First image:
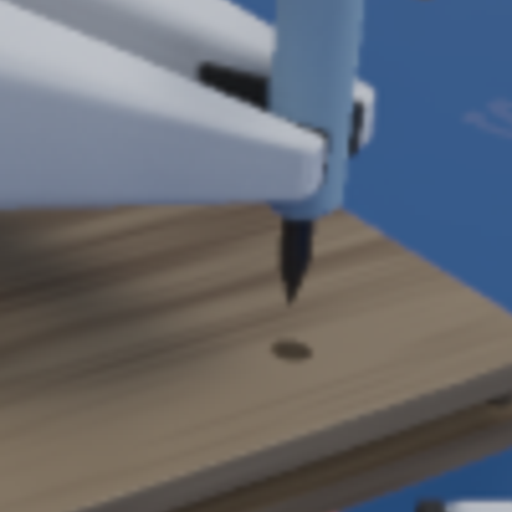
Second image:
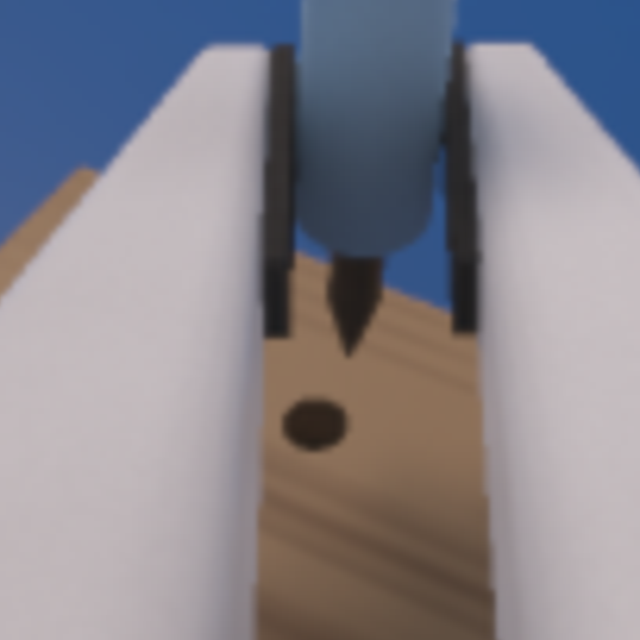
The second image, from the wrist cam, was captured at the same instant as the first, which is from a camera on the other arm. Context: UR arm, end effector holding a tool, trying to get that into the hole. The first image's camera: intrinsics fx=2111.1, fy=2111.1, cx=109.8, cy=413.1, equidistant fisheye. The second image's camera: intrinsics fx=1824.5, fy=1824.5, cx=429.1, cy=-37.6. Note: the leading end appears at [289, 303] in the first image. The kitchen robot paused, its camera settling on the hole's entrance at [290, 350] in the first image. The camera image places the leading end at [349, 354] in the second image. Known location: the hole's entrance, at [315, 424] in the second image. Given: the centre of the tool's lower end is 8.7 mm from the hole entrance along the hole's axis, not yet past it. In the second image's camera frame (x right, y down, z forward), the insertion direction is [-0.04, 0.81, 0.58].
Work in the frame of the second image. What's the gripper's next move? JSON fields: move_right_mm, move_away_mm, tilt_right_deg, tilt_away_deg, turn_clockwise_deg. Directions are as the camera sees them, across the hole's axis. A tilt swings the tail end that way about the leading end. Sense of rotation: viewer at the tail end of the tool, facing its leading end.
{"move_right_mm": -2.8, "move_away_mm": 0.0, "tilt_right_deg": -3, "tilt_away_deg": 0, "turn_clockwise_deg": 0}
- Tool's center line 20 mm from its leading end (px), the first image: [303, 172]
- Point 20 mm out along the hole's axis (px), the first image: [307, 221]
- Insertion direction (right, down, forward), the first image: [-0.07, 0.85, 0.52]
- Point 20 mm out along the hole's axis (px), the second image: [315, 255]
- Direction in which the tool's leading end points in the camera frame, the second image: [-0.08, 0.81, 0.58]
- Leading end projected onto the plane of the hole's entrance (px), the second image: [348, 424]
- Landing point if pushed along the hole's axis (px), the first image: [282, 359]
